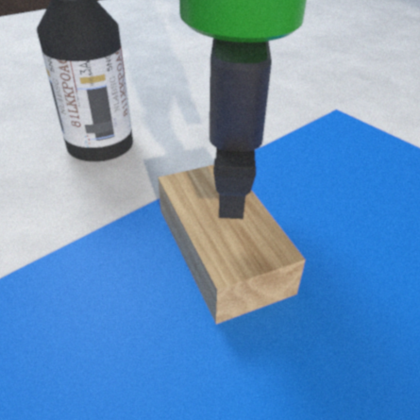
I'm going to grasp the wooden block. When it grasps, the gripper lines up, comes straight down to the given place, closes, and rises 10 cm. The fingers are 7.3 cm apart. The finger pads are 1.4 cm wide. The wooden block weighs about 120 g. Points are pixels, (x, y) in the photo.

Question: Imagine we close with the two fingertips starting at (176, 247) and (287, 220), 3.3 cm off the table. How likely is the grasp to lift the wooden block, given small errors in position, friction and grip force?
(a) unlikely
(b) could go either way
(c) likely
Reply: b
